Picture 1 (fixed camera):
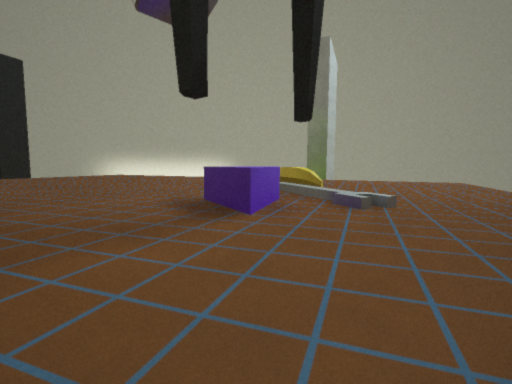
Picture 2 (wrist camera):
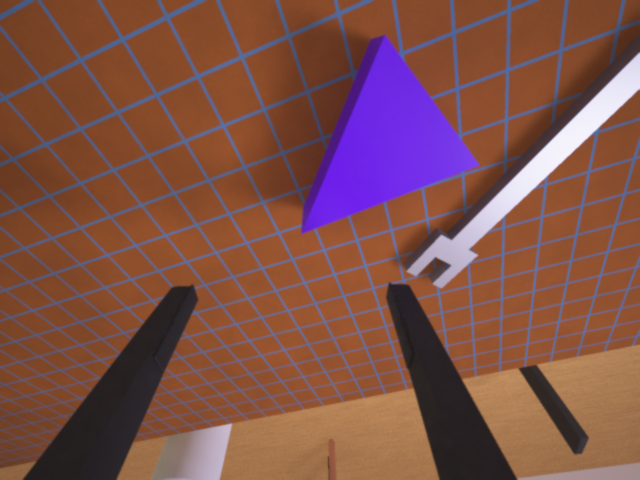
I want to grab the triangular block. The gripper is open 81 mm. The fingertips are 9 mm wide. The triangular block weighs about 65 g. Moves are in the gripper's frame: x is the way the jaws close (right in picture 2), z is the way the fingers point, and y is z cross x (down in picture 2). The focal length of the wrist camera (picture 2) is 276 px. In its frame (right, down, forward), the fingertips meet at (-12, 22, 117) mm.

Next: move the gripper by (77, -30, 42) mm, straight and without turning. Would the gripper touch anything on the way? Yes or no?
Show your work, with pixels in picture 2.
Path of the gripper's tip: (292, 291) to (449, 186)
Height above the table: 58 mm to 17 mm
After 68 mm, a finger hits the triangular block at (327, 202).
Answer: Yes
